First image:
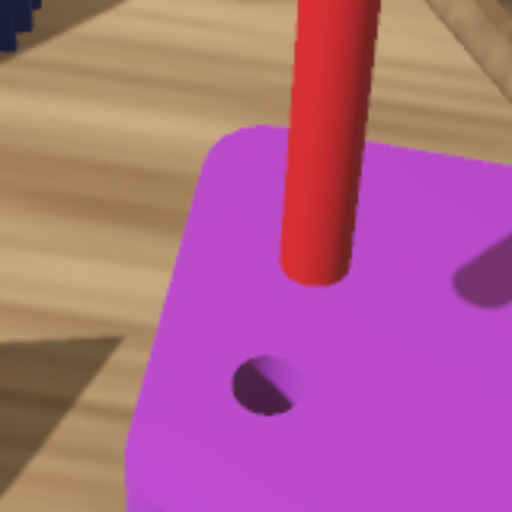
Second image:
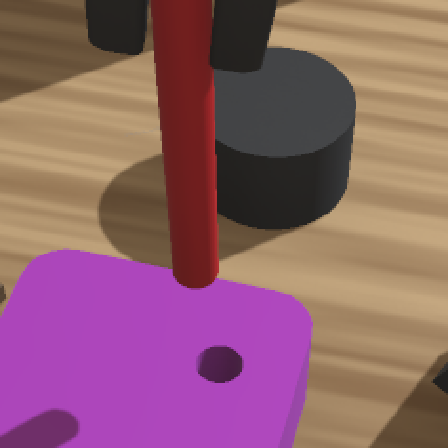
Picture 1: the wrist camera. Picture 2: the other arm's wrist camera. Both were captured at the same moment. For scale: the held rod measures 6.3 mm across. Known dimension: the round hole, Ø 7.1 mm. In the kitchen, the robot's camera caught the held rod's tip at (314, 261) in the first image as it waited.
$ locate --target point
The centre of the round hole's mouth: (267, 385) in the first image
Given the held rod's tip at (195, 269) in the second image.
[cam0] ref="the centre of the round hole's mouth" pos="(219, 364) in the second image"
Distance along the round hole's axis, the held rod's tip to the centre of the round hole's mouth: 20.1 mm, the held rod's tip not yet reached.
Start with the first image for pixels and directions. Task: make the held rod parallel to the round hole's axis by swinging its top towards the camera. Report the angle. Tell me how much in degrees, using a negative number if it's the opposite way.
8
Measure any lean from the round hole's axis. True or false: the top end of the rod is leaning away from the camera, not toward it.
True
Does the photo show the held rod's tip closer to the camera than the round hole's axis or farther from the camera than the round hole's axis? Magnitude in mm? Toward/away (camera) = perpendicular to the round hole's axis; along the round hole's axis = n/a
0.2 mm closer
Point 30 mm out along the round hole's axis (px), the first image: (283, 183)
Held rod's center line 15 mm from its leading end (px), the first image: (327, 129)
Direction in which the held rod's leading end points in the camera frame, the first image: [-0.07, 0.68, 0.73]
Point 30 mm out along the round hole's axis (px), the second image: (219, 222)
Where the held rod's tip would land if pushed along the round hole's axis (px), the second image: (198, 360)
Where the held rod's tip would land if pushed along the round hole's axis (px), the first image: (300, 389)
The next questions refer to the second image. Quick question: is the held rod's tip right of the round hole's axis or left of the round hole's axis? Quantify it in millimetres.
3.2 mm left
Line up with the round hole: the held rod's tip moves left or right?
Right
